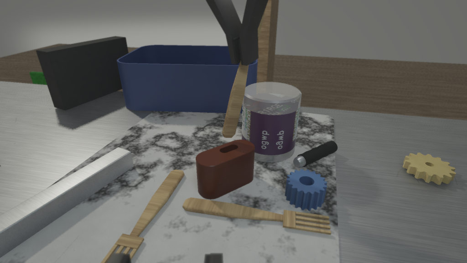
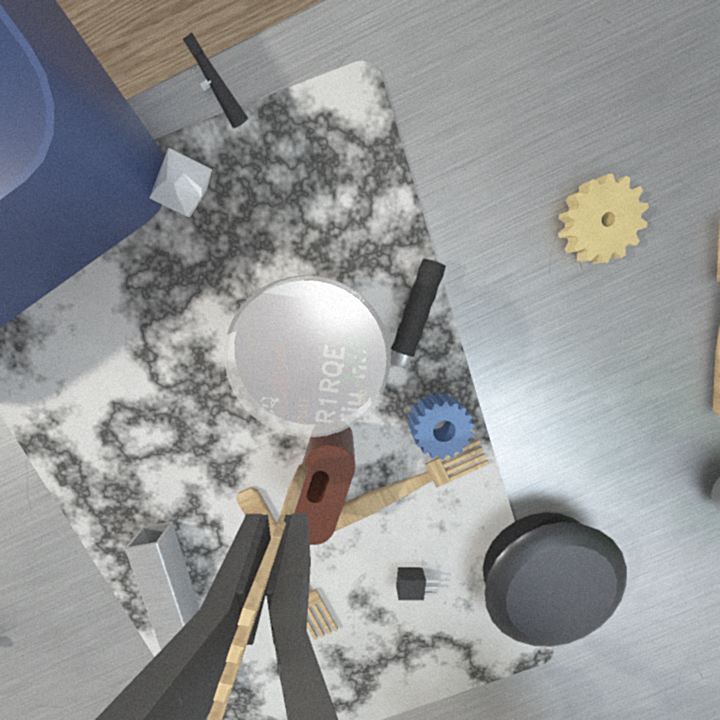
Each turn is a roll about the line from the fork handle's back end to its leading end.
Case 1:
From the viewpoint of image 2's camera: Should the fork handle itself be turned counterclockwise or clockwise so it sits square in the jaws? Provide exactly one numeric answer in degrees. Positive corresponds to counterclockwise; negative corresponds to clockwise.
17.0
